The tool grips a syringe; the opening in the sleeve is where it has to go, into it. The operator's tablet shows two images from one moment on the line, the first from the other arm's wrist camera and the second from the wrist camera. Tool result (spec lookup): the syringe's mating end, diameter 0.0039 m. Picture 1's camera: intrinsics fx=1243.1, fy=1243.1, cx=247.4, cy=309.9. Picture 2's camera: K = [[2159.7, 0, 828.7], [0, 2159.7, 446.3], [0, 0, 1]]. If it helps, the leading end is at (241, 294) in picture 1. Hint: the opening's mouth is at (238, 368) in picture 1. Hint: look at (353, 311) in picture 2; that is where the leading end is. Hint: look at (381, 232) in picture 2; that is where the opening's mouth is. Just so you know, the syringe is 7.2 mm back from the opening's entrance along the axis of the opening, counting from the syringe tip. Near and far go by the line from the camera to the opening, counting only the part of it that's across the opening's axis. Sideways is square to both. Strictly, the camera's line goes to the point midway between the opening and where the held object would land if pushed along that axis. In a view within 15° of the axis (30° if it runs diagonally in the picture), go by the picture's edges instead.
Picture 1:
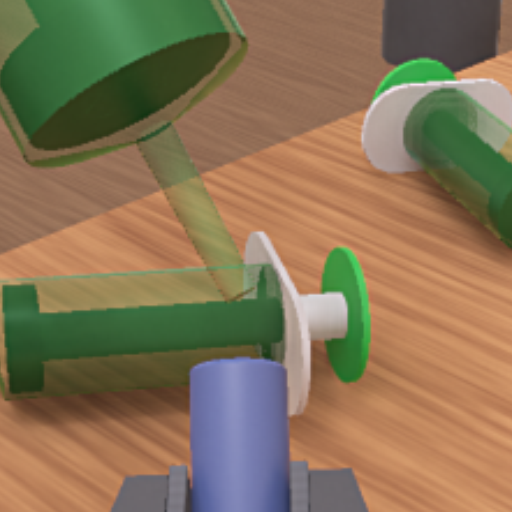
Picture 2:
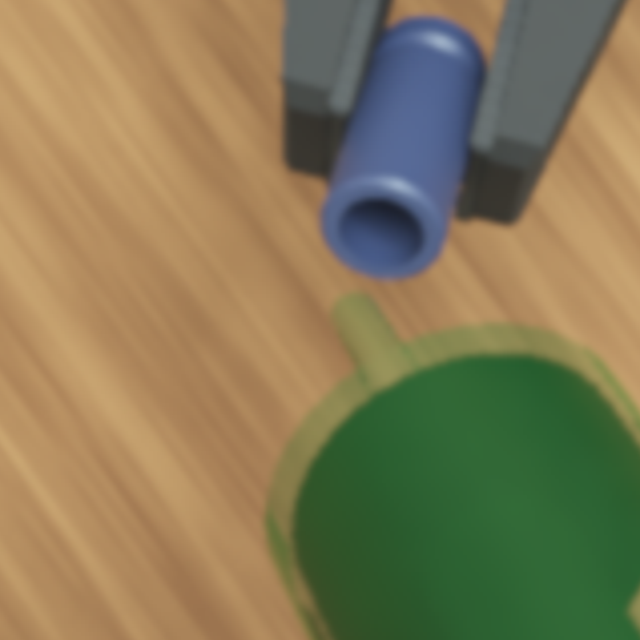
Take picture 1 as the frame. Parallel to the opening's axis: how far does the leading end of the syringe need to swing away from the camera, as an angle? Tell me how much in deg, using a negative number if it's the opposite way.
-9
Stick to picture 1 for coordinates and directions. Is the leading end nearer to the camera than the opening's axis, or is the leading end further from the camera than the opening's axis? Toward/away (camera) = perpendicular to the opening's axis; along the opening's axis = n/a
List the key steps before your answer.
Picture 1: leading end at (241, 294), opening at (238, 368)
Picture 2: leading end at (353, 311), opening at (381, 232)
Let g be the gap along the axis, d the offset away from picture 1's camera, and s the offset to the right in picture 1
s ≈ 0.5 mm
In picture 1 it looks 6.7 mm out along the axis: 0.98 g - 0.21 d = 6.7
In picture 2 it looks 5.6 mm out along the axis: 0.6 g + 0.8 d + 0.09 s = 5.6
Solving: g = 7.2 mm, d = 1.6 mm
Answer: Further
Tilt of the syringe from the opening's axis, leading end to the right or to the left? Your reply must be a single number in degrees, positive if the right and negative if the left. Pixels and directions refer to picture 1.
27
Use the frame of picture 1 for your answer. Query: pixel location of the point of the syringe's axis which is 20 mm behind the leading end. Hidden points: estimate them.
(139, 106)
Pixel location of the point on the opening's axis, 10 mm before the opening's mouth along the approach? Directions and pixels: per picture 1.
(235, 260)
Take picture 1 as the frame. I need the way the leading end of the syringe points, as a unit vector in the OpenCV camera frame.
[0.47, 0.88, -0.09]
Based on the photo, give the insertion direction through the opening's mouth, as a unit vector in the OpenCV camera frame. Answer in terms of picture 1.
[0.03, 0.97, -0.26]
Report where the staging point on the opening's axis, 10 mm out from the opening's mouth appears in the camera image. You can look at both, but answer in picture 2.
(355, 320)
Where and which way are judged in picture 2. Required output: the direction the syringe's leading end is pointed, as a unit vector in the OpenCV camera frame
[-0.46, -0.56, 0.69]
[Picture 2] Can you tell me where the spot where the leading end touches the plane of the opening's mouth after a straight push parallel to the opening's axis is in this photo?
(371, 249)
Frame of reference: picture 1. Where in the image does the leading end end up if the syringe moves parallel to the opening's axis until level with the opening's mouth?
(243, 371)
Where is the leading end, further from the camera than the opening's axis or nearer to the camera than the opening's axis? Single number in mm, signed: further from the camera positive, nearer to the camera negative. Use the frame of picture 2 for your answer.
1.6
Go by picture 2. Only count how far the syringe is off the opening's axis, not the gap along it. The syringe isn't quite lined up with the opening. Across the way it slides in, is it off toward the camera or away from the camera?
away
